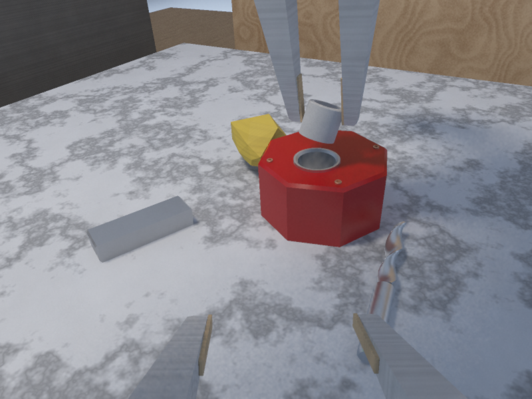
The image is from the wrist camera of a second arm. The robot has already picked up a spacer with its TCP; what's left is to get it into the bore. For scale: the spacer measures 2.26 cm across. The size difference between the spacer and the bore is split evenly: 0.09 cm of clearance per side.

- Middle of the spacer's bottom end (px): (316, 136)
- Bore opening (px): (316, 158)
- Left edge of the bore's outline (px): (297, 158)
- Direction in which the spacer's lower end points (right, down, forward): [-0.26, 0.89, 0.38]
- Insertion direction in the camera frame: [0.04, 0.83, 0.56]
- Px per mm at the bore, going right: 1.6
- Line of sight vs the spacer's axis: 78 degrees
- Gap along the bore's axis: 16.2 mm
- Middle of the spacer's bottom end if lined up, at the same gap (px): (317, 135)
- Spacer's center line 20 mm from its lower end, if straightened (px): (317, 106)
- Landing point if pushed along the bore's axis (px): (315, 159)
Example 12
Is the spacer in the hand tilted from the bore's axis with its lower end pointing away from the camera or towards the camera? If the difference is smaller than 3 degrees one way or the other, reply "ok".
Towards
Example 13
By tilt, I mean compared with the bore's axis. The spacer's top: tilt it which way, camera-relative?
Toward the camera.
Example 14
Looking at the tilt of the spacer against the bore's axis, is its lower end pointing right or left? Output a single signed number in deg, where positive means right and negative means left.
-16
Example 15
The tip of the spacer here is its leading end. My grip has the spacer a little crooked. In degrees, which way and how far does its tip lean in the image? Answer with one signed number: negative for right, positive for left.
16°
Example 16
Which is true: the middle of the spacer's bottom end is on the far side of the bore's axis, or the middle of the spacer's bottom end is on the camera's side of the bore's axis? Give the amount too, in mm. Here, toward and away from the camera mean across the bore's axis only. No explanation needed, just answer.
Camera's side, 1.8 mm
